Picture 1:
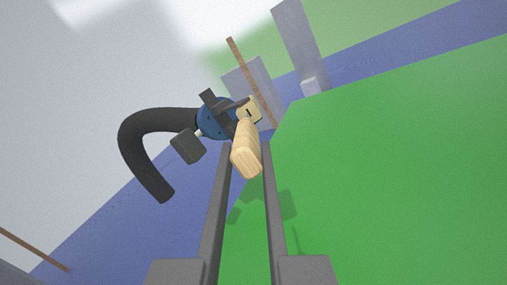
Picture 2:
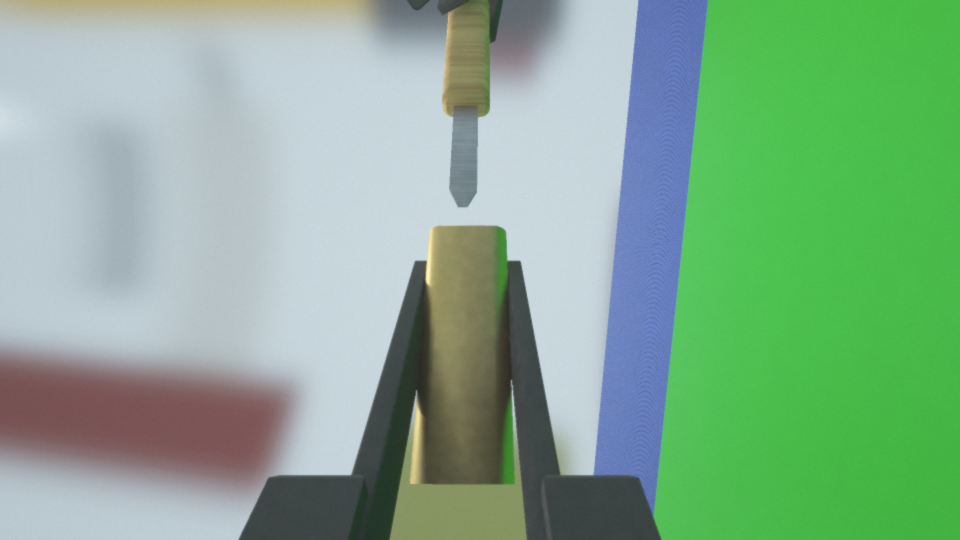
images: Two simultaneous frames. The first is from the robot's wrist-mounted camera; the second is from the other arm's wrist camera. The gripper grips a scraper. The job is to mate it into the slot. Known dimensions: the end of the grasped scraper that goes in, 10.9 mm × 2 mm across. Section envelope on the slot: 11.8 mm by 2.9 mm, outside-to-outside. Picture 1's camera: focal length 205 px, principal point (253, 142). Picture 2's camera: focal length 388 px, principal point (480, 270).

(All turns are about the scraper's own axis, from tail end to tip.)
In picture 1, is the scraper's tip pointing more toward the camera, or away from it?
Away
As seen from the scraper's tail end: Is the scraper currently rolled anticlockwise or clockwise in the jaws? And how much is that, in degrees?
Anticlockwise, 31°
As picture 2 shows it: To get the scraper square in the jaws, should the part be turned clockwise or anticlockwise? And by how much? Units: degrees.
Anticlockwise, 31°
